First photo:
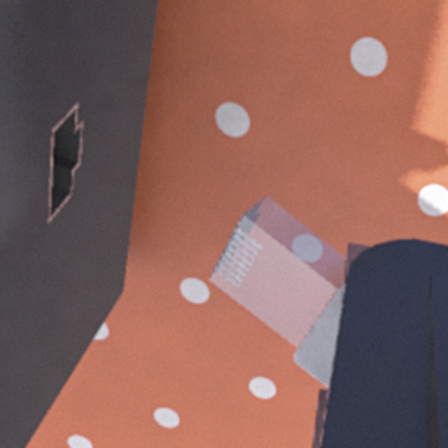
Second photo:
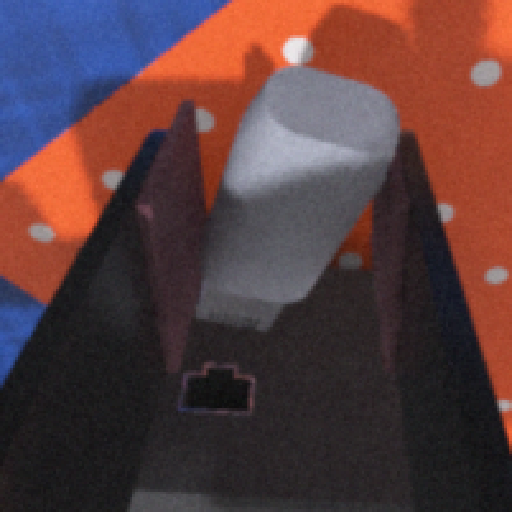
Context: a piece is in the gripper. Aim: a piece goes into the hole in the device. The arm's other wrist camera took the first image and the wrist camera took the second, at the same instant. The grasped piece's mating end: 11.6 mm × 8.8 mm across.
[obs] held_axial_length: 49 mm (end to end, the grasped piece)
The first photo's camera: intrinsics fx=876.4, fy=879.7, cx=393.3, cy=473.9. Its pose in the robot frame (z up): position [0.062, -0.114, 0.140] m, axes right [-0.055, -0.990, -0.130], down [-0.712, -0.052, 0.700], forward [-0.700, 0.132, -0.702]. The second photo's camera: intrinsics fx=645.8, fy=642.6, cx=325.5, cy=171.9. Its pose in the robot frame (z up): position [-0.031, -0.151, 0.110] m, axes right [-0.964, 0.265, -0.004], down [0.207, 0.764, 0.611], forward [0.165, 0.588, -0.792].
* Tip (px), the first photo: [236, 237]
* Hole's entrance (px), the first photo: [62, 163]
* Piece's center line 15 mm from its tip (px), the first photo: [328, 309]
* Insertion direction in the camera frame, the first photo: [-0.94, -0.31, -0.13]
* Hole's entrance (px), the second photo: [217, 393]
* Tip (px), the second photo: [234, 306]
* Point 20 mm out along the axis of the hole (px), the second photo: [217, 322]
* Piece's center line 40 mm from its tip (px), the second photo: [307, 161]
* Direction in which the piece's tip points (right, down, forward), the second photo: [-0.32, 0.58, 0.75]
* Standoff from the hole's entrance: 23 mm
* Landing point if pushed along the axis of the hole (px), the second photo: [232, 387]
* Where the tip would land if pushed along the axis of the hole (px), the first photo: [65, 176]

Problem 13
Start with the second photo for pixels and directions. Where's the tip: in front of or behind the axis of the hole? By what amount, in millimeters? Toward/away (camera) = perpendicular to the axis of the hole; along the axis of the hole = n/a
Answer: Behind, 1 mm

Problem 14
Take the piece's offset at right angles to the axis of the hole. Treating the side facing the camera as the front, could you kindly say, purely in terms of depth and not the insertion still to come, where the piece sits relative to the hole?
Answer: Behind it

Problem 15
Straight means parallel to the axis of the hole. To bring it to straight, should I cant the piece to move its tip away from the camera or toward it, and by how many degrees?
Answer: Tip toward the camera, 16°

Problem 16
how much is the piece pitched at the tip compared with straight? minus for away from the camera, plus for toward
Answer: -16°

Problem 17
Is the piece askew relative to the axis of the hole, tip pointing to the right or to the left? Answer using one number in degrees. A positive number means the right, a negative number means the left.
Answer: -11

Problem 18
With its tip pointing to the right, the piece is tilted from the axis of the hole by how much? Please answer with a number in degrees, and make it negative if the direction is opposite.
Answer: -11

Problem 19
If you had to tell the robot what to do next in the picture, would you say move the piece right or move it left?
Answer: I'd say move it left.
